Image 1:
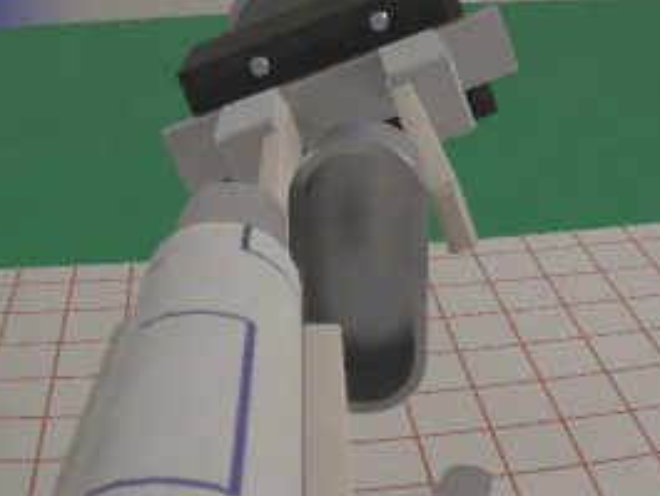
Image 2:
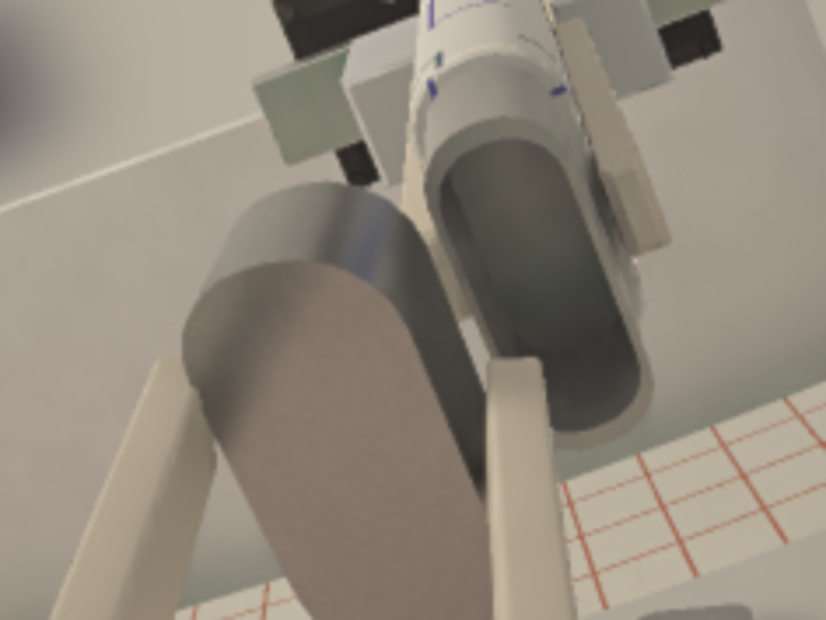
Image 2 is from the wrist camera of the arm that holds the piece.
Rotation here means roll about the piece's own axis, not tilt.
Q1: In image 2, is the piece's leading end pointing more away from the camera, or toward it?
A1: Away
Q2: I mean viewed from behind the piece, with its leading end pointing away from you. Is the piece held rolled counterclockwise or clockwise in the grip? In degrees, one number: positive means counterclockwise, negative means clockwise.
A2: +19
